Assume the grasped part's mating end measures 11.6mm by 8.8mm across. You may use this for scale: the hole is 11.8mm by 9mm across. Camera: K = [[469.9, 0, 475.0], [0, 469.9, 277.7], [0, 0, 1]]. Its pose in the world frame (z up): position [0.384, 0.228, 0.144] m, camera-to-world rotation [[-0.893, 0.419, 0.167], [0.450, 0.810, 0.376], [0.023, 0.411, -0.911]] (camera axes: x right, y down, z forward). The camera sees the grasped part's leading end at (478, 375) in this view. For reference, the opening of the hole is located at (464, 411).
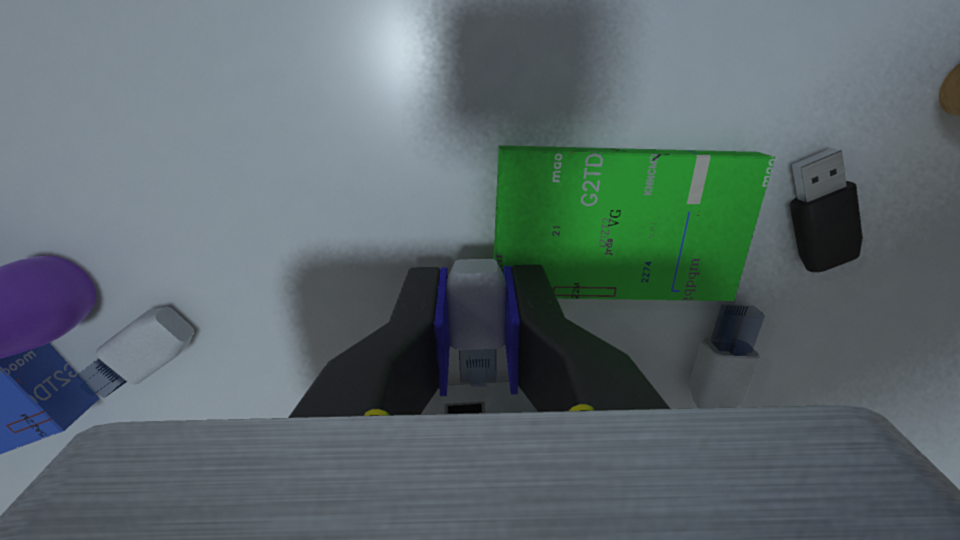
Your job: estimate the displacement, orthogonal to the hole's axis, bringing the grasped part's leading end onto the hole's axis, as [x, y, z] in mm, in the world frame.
[5.0, -2.2, -0.4]

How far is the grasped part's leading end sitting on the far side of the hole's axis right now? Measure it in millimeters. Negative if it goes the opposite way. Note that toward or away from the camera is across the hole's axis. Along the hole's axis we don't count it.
-0.6

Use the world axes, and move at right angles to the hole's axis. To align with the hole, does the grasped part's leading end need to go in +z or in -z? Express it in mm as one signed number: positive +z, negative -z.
-0.4

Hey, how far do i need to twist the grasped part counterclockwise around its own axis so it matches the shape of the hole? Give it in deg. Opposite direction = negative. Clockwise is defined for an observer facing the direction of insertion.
0.9

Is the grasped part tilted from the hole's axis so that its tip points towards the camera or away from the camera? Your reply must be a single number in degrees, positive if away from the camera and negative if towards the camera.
5.2
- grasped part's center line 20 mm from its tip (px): (477, 324)
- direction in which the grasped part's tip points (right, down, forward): [0.02, 0.87, 0.49]
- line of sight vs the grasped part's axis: 48.9°
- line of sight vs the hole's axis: 50.0°
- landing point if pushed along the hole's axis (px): (480, 411)
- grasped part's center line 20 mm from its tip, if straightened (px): (474, 321)
